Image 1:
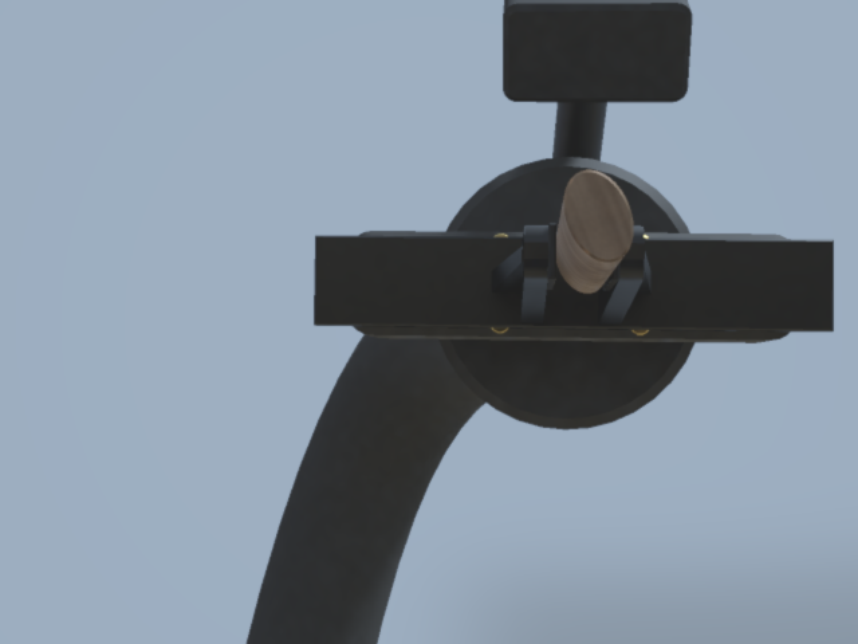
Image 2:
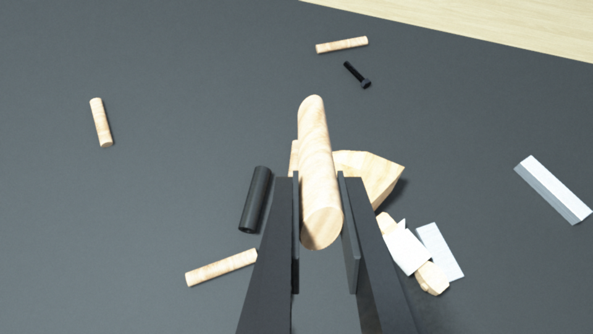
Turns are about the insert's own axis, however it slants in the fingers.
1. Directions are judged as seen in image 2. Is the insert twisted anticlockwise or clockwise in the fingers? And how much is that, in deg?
Clockwise, 22.2°
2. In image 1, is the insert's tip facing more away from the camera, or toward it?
Toward
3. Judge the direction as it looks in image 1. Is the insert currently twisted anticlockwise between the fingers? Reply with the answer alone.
Yes
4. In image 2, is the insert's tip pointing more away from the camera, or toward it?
Away
